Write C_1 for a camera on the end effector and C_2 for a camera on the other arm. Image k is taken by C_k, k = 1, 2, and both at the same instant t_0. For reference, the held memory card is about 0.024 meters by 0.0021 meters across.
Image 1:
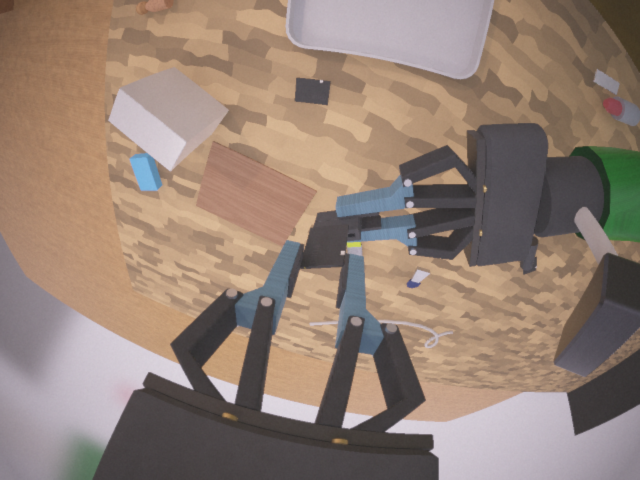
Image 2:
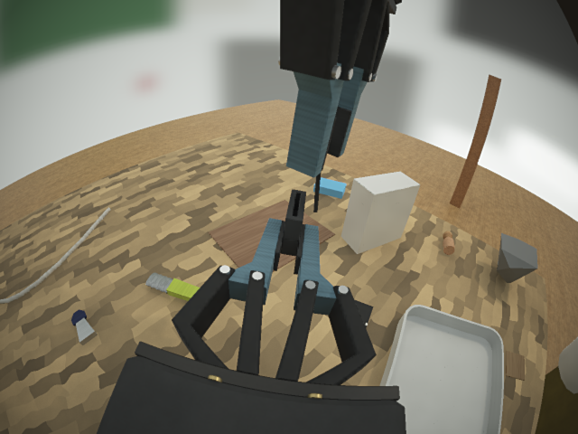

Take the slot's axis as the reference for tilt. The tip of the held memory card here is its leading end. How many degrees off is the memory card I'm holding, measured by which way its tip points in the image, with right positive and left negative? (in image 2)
6°
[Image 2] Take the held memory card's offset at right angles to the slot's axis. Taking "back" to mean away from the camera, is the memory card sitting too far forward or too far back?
too far back
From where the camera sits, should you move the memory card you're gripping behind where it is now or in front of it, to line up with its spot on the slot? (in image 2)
In front
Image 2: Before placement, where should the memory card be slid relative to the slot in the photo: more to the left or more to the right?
It should be slid more to the left.
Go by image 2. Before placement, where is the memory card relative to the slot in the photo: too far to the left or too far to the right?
It's too far to the right.
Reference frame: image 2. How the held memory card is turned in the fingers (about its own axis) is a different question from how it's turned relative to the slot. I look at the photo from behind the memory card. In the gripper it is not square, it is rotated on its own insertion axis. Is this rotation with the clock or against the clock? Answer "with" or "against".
against
